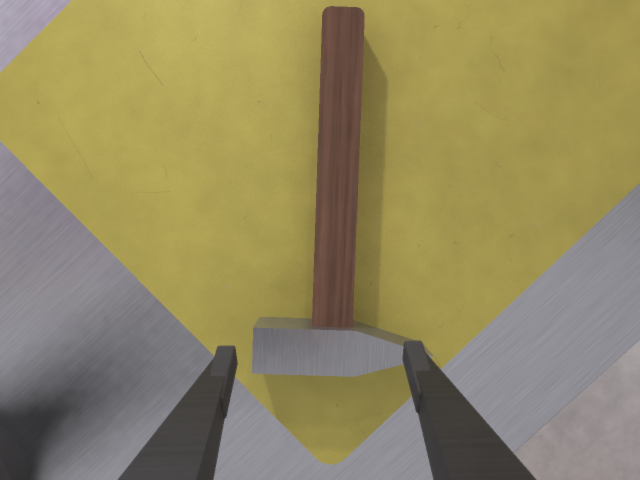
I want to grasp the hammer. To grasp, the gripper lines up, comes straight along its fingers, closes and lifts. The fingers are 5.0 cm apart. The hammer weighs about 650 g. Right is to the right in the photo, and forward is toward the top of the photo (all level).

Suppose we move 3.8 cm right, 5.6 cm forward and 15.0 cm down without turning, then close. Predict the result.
A finger hits the hammer on the way in.

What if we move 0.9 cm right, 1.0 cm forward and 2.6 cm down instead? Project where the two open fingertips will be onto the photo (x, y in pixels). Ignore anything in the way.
(274, 304) and (412, 300)

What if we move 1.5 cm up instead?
(228, 371) and (415, 367)

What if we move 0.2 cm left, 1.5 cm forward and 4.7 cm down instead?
(252, 281) and (374, 278)
